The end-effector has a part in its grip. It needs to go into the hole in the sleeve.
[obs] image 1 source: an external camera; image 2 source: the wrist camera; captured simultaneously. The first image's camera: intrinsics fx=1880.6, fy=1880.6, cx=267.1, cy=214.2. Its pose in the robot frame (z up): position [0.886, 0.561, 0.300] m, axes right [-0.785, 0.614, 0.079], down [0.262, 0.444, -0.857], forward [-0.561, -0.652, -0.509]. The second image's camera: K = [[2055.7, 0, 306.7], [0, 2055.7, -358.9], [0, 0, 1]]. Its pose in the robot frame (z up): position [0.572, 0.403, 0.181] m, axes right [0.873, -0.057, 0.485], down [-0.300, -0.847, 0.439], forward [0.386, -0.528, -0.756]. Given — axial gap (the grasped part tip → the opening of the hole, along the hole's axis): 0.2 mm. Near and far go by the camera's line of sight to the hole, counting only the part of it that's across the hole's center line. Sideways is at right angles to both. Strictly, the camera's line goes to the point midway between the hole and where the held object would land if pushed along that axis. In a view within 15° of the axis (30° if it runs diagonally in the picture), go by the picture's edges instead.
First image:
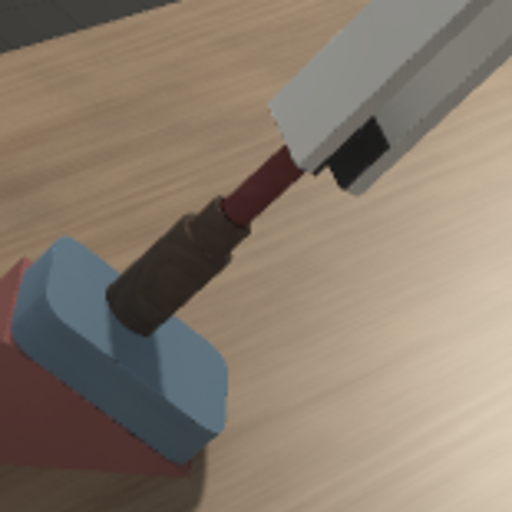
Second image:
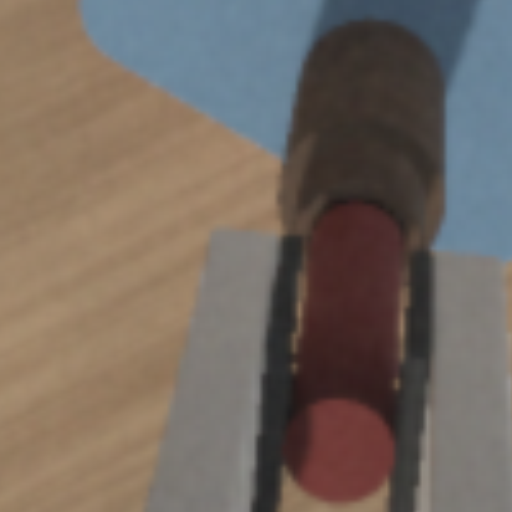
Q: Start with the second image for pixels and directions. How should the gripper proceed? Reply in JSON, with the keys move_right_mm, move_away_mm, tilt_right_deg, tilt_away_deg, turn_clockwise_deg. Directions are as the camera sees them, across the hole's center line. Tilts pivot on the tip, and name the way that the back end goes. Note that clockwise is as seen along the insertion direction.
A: {"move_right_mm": 0.0, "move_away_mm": -0.1, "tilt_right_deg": 0, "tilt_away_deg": 0, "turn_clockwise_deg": 0}
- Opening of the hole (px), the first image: (234, 214)
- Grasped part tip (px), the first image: (234, 213)
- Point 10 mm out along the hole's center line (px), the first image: (262, 188)
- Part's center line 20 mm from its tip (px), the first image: (290, 162)
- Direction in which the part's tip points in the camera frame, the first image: [-0.68, 0.62, 0.39]
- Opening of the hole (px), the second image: (357, 244)
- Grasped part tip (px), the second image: (357, 246)
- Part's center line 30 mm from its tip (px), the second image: (342, 414)
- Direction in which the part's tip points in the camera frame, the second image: [0.06, -0.15, 0.99]
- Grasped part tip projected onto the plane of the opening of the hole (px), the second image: (357, 245)
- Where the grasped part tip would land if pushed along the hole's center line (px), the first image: (234, 214)
